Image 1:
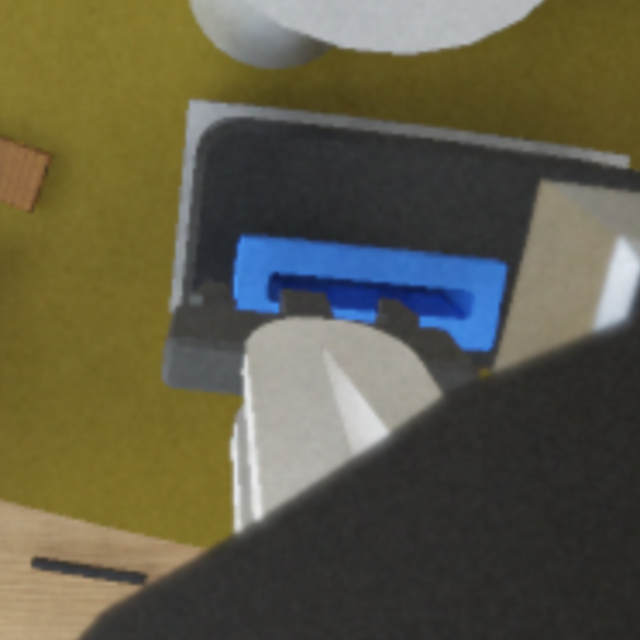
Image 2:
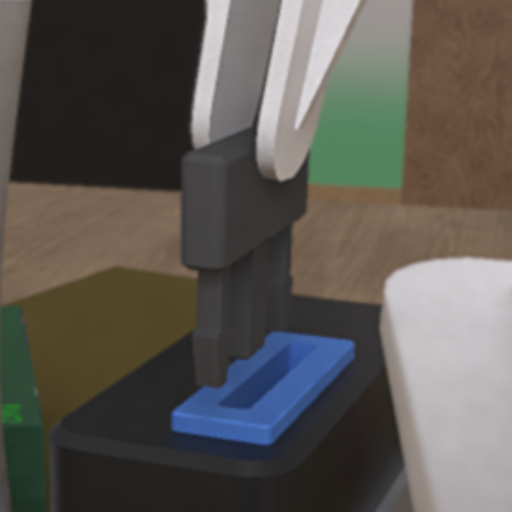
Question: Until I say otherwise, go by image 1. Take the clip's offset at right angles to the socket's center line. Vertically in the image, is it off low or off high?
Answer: High

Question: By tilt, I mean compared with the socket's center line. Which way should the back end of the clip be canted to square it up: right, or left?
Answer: It should be canted right.

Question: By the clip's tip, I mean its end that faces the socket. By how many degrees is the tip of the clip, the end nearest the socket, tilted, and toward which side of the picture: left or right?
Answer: 2° to the right

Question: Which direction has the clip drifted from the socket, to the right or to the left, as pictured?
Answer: It has drifted to the left.

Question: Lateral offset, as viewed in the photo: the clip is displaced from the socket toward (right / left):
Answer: Left
